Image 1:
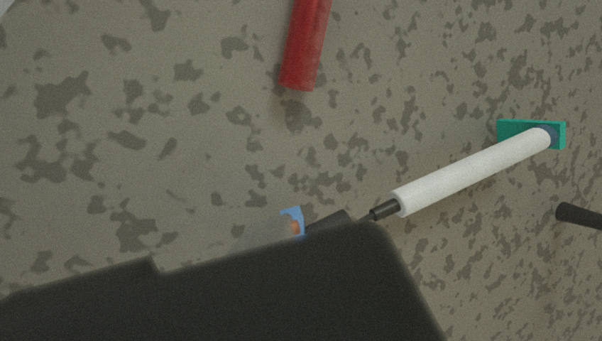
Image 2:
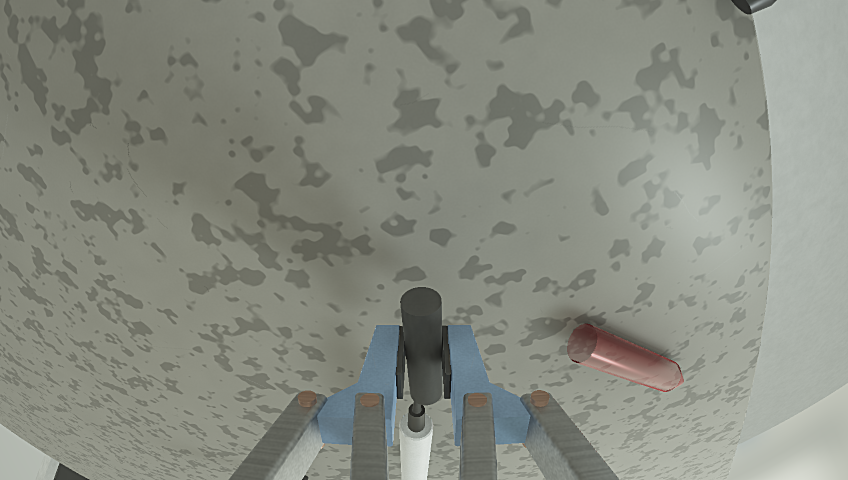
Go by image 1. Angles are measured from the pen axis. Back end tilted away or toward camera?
away

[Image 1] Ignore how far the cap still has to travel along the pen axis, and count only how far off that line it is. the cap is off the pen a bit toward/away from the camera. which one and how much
toward, 1.1 mm

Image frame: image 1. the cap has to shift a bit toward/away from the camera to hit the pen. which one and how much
away, 1.1 mm

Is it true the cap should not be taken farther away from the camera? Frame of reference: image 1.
No

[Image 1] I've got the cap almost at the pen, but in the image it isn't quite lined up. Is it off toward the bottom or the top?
top
